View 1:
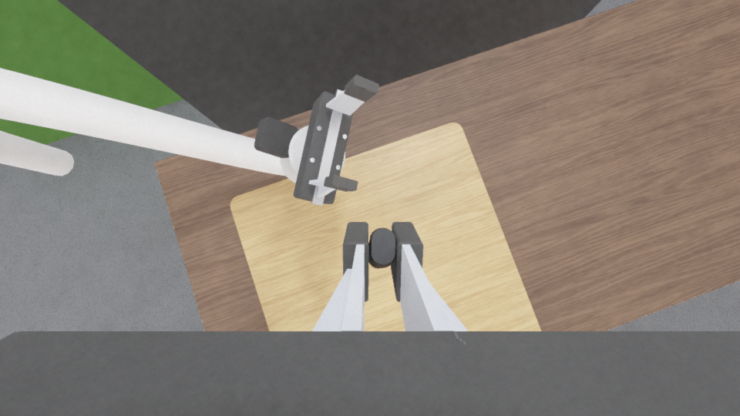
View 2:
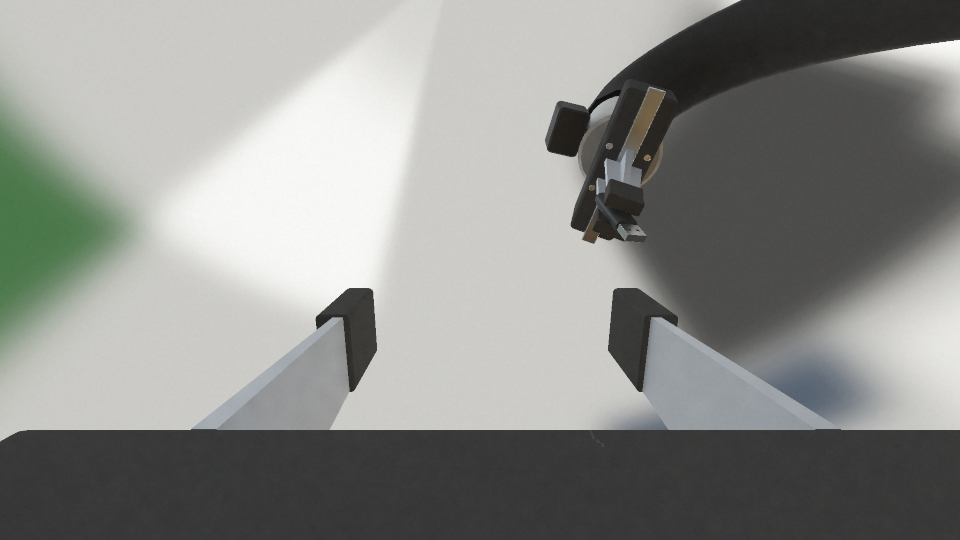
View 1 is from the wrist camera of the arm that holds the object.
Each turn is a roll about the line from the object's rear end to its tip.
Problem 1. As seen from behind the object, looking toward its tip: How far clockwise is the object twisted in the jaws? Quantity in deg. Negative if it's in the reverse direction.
2.0
